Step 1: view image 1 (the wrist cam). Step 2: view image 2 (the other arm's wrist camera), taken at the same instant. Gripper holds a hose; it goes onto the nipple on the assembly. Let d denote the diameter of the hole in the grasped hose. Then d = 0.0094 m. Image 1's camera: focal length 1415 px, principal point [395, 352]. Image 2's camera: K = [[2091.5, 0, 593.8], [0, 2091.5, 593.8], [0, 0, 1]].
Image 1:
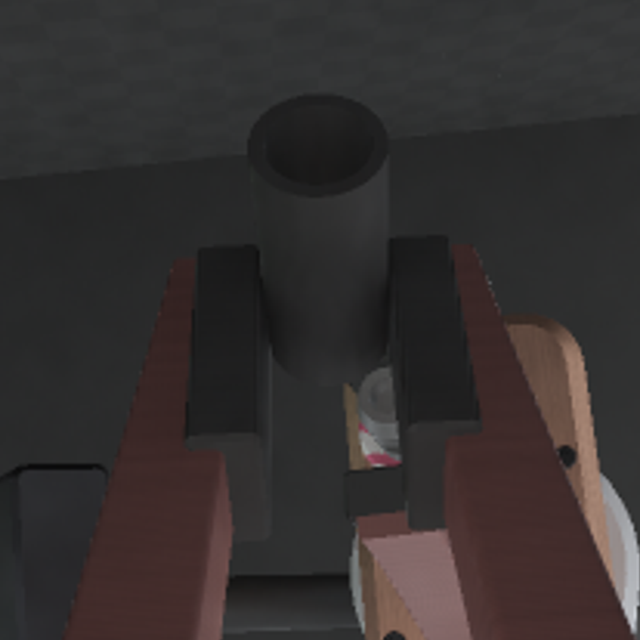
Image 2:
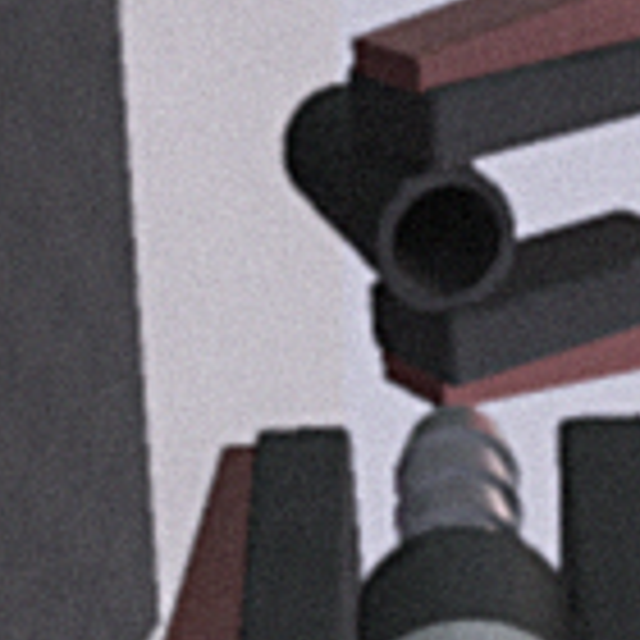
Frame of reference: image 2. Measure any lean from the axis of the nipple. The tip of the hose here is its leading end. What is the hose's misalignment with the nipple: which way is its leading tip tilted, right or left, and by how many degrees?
Right, 18 degrees

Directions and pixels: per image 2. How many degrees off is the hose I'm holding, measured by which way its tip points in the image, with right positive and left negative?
18°

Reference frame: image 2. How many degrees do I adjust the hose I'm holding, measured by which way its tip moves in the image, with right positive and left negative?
-18°

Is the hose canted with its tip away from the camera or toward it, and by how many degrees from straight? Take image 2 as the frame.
Tip toward the camera, 11°

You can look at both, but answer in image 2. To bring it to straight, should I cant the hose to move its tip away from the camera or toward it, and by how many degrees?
Tip away from the camera, 11°

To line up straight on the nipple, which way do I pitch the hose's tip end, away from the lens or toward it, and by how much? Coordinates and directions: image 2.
Away from the lens, 11°

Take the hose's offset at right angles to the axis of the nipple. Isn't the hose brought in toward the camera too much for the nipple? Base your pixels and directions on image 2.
Yes

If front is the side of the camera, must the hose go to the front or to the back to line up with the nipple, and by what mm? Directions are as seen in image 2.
To the back, 2.1 mm.

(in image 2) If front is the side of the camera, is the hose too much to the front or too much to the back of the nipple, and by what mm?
Too much to the front, 2.1 mm.
